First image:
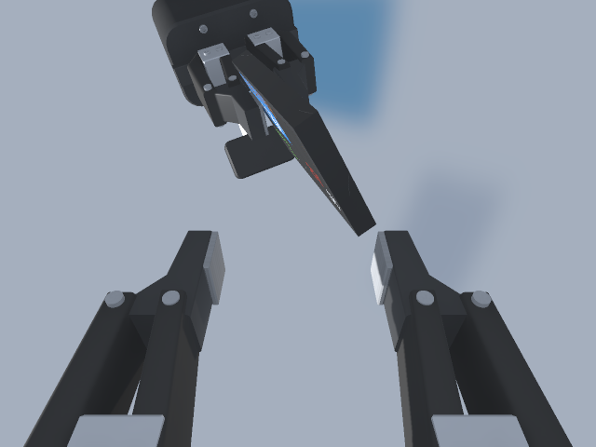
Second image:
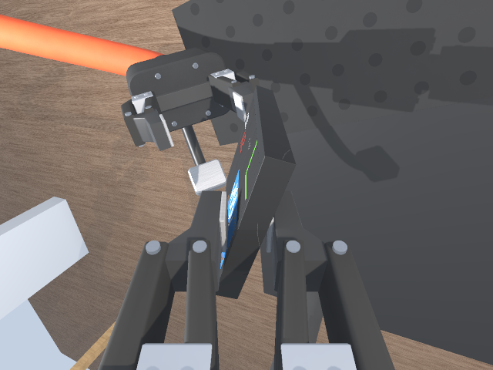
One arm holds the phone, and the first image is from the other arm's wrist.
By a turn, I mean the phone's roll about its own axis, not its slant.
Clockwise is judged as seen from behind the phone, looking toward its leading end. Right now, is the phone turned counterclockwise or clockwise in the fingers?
Clockwise
